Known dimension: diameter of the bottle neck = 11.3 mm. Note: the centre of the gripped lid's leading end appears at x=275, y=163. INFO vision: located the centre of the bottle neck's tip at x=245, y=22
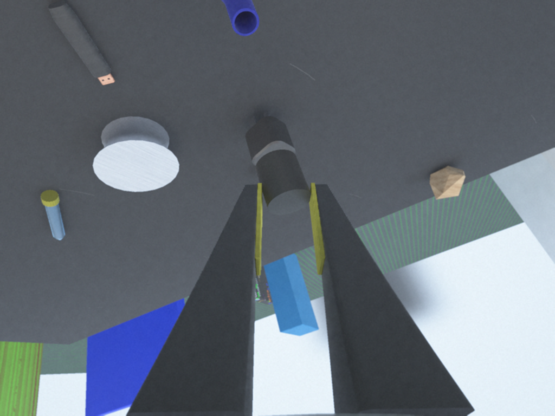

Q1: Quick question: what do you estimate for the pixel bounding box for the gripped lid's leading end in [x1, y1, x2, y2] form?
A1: [255, 148, 296, 176]
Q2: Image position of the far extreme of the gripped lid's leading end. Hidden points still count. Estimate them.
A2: x=280, y=174
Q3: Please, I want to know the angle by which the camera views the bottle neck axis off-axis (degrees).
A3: 31
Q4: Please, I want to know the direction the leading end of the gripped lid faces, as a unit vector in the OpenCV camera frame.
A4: [-0.28, -0.84, 0.47]
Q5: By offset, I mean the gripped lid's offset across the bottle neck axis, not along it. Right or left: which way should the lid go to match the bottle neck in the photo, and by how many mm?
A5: Right, 6 mm
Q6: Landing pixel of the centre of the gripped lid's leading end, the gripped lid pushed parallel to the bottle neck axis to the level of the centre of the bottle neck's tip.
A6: x=239, y=50
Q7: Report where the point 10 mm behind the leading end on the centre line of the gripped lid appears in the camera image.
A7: x=284, y=187
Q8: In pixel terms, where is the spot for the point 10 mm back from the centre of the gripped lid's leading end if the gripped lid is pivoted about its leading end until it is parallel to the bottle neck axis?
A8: x=283, y=187
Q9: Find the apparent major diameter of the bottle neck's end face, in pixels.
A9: 28
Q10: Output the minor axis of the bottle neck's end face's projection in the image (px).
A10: 27
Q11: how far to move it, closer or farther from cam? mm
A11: closer, 10 mm
